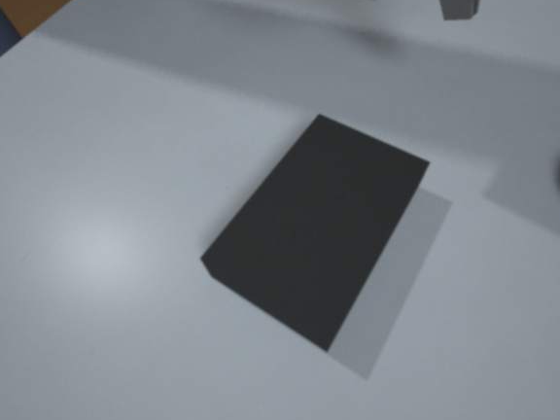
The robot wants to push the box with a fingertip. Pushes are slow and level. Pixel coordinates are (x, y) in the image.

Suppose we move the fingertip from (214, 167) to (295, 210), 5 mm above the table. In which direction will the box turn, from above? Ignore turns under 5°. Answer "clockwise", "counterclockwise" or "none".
none
